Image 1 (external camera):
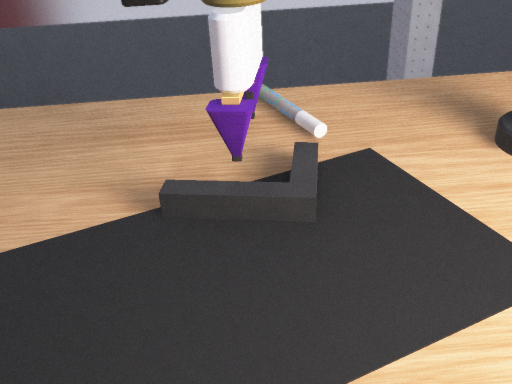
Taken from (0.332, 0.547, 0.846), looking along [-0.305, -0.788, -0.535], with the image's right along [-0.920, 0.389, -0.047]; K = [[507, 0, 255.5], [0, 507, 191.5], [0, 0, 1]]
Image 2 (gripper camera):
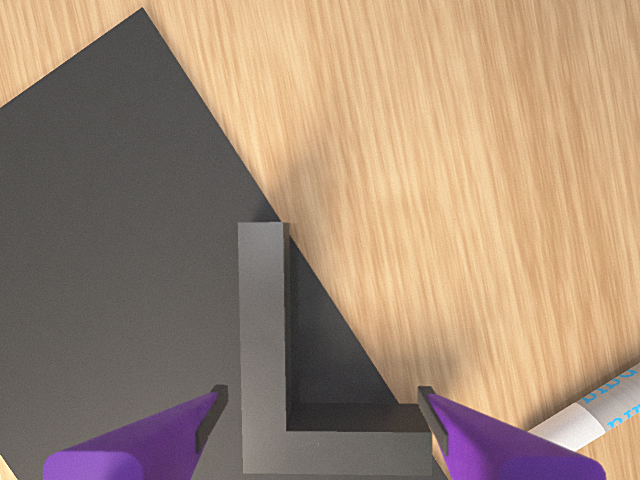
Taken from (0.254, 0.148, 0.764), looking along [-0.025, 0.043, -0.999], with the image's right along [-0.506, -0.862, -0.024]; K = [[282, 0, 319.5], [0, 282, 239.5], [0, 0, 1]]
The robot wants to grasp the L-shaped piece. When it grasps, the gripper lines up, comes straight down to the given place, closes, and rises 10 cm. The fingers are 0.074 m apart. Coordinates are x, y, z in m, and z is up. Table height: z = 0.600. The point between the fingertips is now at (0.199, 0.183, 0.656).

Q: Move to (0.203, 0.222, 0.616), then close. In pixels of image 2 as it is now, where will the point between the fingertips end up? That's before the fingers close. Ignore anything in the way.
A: (255, 379)

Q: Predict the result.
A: It's held firmly, and lifts cleanly.

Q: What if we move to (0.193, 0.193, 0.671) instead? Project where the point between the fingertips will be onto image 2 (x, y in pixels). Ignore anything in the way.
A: (304, 447)

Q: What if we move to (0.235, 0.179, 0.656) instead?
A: (284, 311)
